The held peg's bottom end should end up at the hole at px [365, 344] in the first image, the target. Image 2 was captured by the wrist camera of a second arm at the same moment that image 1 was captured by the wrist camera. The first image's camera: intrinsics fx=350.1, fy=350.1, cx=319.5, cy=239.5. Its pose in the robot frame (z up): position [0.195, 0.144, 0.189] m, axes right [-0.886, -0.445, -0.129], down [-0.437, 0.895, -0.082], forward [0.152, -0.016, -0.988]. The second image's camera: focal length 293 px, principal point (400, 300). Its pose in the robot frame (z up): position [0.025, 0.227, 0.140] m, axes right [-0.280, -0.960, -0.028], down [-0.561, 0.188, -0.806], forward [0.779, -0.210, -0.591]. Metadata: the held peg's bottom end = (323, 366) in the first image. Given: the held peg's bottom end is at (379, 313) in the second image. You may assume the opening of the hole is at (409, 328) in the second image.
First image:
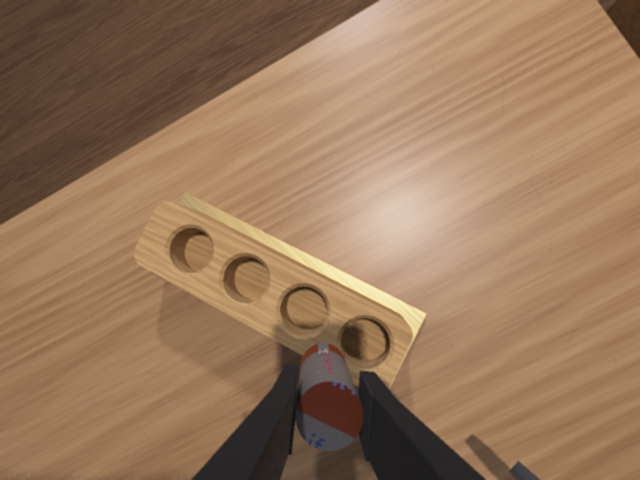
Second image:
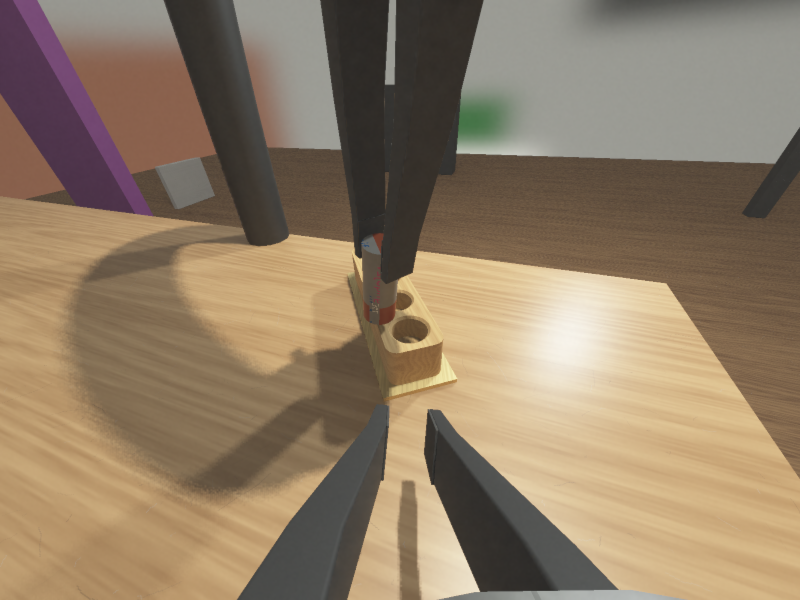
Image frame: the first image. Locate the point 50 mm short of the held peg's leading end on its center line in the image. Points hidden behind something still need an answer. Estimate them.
(328, 404)

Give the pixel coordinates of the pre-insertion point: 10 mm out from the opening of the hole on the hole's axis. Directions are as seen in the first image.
(365, 348)

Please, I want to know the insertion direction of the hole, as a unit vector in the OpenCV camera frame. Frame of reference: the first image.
[0.13, 0.08, 0.99]

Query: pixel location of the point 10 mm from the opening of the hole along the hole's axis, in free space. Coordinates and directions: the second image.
(409, 318)

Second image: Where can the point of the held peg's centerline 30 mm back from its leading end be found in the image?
(380, 281)

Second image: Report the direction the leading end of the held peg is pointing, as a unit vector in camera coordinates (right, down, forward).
[-0.07, 0.73, 0.68]

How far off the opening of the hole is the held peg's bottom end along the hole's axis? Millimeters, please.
8 mm

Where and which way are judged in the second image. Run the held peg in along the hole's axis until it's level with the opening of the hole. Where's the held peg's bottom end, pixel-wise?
(380, 321)

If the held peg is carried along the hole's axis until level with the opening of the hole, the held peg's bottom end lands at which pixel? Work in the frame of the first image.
(325, 361)

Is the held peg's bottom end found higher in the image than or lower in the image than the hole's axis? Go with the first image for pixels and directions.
Lower

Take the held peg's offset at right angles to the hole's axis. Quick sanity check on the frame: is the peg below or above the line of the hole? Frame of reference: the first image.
Below

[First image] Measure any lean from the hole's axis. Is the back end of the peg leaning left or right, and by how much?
Right, 9°

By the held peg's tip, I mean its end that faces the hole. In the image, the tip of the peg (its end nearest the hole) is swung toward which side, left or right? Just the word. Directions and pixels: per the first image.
left

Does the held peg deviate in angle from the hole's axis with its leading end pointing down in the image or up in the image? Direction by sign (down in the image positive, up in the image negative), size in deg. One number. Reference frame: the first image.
-1
